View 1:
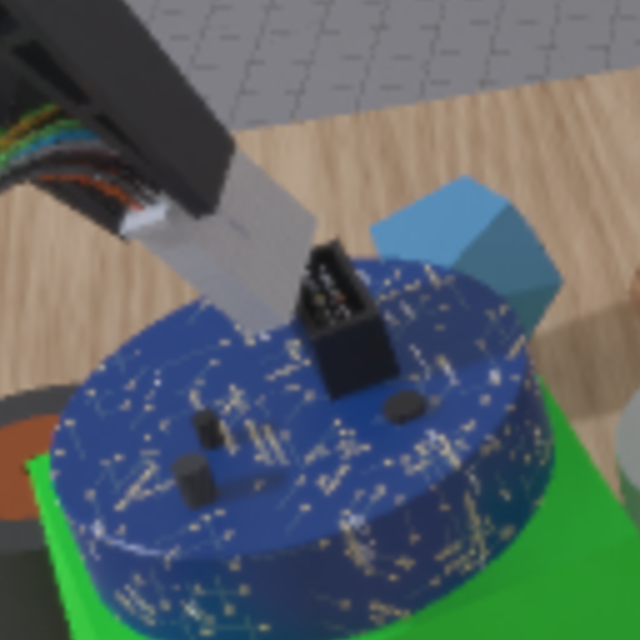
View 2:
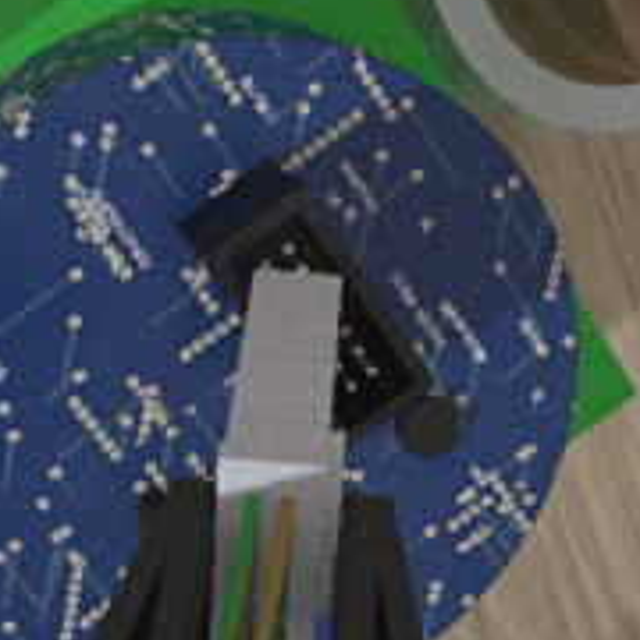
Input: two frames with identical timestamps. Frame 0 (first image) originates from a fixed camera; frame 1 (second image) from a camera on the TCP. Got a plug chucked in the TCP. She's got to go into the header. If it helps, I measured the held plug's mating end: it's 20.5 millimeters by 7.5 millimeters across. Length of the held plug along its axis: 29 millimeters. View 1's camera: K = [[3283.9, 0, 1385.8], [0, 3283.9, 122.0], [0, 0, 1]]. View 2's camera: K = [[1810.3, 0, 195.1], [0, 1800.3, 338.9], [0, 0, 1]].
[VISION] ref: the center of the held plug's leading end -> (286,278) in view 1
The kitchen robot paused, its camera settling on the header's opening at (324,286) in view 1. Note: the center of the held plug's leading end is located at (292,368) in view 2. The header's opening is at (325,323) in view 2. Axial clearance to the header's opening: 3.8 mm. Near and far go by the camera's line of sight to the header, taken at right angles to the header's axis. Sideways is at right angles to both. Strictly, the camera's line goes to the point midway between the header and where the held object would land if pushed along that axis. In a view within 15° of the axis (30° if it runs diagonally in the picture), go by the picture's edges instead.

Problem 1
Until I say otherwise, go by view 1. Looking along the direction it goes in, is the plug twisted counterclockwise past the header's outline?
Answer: No.
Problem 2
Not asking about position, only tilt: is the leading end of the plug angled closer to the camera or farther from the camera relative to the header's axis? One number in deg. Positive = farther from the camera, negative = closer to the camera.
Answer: 4
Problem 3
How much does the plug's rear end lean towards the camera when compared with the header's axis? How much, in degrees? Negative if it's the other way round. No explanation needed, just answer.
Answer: 4
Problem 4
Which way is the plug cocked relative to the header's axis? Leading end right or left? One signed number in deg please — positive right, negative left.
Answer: 24
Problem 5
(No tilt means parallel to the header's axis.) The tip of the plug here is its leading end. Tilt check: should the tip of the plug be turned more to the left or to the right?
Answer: left
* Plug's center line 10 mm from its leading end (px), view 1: (244,241)
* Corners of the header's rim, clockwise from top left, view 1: (281,263), (331,244), (368,309), (317,329)
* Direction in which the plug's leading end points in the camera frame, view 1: [0.41, 0.60, 0.69]
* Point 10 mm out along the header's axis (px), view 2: (358,357)
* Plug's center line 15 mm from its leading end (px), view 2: (280,467)
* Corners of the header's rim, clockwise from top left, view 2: (227,262), (300,209), (417,382), (348,432)
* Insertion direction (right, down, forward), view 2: [-0.23, -0.30, 0.93]
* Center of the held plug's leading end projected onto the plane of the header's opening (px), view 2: (281,355)
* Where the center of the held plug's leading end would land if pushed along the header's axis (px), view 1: (292,297)
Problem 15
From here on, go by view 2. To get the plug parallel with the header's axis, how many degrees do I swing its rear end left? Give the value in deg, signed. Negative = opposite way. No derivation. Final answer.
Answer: -19
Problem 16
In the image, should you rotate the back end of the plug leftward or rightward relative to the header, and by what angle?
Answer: Rightward, 19°
